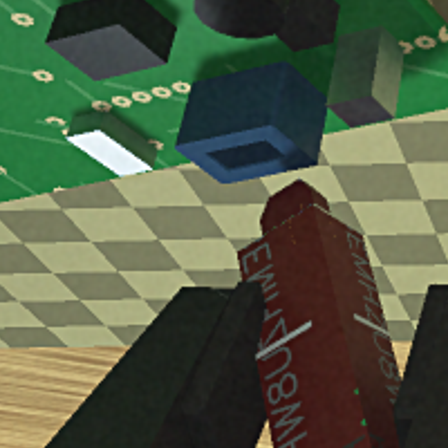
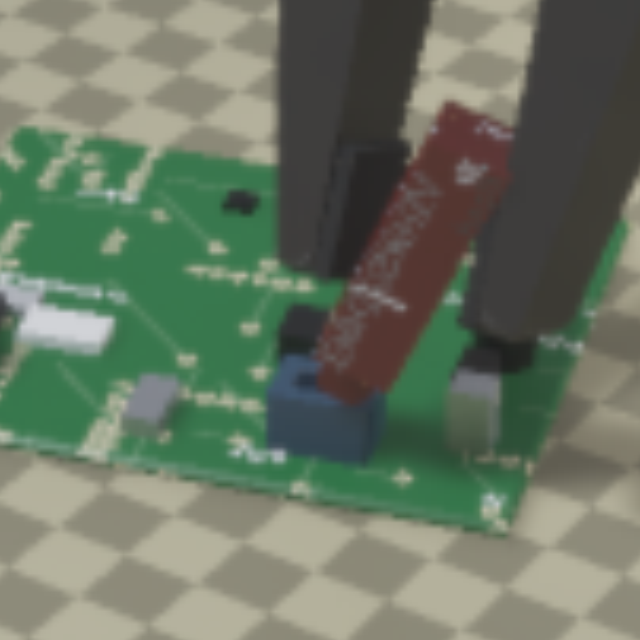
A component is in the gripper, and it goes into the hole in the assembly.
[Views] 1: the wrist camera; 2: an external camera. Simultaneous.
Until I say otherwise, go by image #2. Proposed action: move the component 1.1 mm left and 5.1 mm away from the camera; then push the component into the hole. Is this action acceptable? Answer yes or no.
No. Tilt the component's tail end 20° left and 9° away from the camera, pivoting on its leading end. Turn it 3° clockwise, as seen from its tail end. Then make that move, and slide it straight in.
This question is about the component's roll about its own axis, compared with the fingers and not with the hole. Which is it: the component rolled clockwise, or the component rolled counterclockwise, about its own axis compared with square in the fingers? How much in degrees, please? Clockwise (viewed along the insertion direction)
22° counterclockwise
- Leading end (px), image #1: [289, 190]
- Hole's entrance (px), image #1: [246, 156]
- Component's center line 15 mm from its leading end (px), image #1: [318, 320]
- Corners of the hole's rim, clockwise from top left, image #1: [206, 153], [265, 141], [286, 158], [228, 170]
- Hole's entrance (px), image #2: [326, 382]
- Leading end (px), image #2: [336, 394]
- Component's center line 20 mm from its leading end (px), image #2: [408, 263]
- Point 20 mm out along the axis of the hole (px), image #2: [332, 225]
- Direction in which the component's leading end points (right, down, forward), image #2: [-0.30, 0.67, 0.68]
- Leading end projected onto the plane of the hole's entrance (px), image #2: [336, 409]
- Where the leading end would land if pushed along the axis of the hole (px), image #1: [292, 173]
